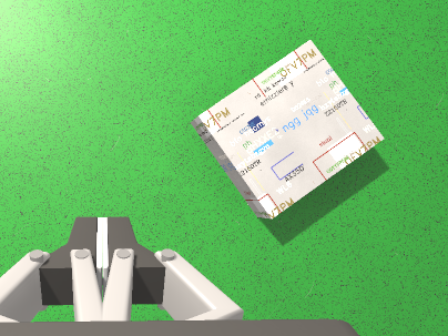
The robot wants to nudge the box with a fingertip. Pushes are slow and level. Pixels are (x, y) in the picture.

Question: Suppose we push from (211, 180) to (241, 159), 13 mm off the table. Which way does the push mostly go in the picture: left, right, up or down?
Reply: right

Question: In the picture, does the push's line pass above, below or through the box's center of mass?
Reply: Through it

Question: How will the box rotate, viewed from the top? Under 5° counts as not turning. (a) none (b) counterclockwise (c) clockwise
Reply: a
